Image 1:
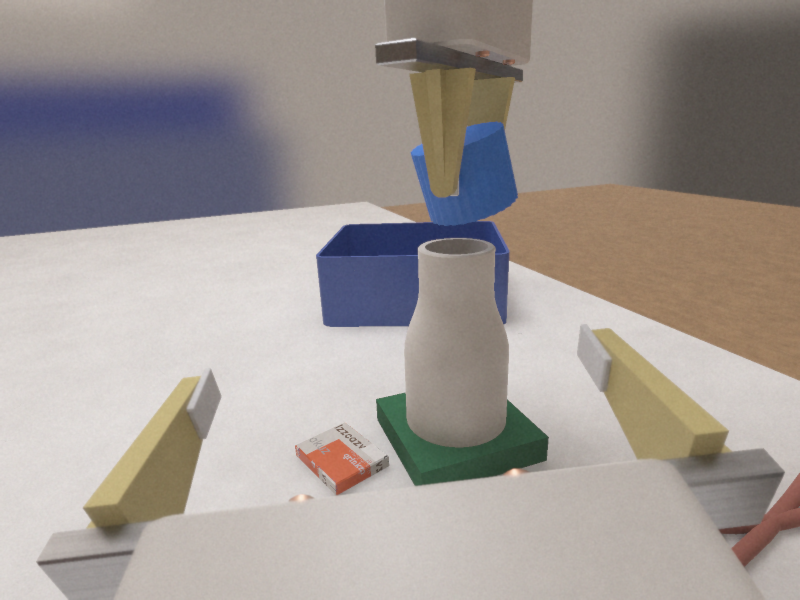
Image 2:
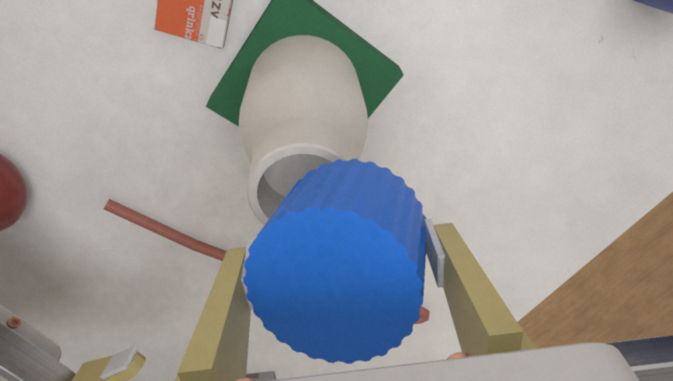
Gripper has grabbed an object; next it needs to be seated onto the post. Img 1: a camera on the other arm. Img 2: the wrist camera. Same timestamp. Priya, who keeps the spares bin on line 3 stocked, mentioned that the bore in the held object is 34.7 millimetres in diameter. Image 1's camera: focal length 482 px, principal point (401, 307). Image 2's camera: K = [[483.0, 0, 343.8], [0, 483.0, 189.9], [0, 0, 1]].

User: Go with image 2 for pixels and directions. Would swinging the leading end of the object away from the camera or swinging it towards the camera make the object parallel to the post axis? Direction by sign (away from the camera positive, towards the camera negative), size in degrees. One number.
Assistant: -10
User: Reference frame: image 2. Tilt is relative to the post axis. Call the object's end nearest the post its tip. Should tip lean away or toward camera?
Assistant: toward
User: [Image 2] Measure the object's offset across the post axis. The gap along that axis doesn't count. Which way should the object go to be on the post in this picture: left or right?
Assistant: left
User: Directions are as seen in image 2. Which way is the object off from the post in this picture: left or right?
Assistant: right
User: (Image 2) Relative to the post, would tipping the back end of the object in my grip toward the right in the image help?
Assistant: Yes
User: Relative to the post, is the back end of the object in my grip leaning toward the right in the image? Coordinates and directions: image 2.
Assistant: No
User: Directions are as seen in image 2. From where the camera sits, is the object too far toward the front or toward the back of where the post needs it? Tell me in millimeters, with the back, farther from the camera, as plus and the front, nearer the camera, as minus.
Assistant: +2.0 mm
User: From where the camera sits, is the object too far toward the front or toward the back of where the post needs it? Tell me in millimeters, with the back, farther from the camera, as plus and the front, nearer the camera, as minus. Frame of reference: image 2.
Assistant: +2.0 mm
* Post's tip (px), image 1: (456, 246)
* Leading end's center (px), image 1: (473, 206)
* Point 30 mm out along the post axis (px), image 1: (456, 176)
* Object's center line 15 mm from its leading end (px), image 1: (465, 174)
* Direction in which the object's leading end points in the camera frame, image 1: [0.31, 0.84, 0.45]
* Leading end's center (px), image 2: (353, 227)
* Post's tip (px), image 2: (303, 194)
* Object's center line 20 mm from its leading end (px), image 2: (339, 265)
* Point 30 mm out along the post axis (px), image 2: (303, 260)
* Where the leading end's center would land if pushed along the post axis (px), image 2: (349, 197)
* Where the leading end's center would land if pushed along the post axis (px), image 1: (472, 240)
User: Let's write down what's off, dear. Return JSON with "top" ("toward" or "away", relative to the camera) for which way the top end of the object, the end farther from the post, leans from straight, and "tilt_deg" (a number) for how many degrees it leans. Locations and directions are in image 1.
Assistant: {"top": "toward", "tilt_deg": 9}
